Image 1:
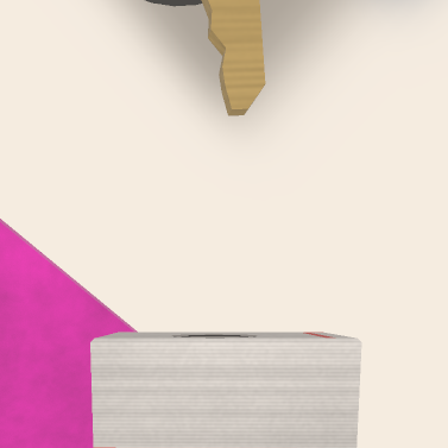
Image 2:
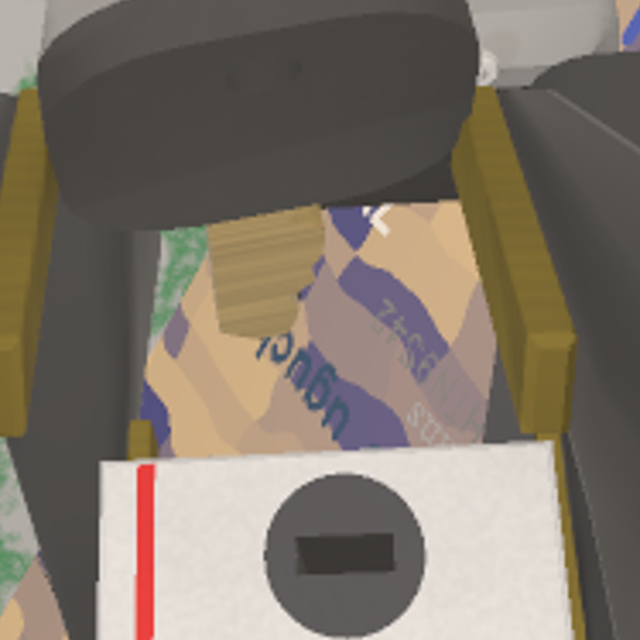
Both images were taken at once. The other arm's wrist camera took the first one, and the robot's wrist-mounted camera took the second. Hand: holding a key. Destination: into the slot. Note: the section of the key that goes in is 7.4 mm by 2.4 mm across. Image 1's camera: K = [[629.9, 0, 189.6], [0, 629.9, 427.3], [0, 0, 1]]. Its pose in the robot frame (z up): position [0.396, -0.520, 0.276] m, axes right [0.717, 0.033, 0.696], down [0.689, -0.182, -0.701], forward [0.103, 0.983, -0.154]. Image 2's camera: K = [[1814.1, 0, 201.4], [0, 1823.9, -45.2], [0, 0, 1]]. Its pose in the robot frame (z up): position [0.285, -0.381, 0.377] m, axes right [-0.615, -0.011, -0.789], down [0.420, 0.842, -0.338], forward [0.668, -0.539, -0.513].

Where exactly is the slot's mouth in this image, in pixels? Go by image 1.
(214,336)
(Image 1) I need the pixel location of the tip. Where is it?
(238,112)
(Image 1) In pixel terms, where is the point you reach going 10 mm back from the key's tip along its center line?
(232,32)
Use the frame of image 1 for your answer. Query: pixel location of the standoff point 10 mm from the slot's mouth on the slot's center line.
(214,270)
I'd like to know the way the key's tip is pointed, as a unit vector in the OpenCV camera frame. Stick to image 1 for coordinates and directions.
[0.09, 0.99, 0.13]
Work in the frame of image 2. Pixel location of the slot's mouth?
(344,554)
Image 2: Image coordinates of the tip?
(269,321)
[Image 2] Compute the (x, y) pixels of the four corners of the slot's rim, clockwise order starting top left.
(294,537), (392,533), (395,571), (295,575)
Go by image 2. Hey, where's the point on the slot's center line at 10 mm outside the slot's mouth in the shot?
(335,520)
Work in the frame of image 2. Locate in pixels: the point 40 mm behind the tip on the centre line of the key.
(258,71)
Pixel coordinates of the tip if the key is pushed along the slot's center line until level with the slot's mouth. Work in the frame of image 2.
(306,450)
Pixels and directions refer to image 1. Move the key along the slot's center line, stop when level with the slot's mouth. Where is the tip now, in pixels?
(235,338)
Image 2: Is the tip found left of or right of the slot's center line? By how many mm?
left, 1 mm
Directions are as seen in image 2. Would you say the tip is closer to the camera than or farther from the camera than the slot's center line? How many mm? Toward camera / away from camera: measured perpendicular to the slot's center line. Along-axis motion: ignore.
farther, 9 mm
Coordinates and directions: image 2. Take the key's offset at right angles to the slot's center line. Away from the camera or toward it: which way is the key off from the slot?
away
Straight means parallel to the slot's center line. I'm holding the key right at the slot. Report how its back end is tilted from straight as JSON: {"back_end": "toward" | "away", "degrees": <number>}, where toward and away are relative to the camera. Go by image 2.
{"back_end": "toward", "degrees": 4}
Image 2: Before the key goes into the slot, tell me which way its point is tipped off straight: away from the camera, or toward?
Away
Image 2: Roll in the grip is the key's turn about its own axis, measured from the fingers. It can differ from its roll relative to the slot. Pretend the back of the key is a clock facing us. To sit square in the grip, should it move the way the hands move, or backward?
It should move the way the hands move, 10°.
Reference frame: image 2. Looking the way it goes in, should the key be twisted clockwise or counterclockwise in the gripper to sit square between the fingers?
It should be twisted clockwise in the gripper.
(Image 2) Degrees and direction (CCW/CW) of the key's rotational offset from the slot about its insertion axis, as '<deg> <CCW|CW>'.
10 CCW
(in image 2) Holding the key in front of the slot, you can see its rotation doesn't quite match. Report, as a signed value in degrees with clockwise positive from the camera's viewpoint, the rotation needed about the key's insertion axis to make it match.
+10 degrees
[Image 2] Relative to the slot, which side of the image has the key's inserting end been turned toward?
Left
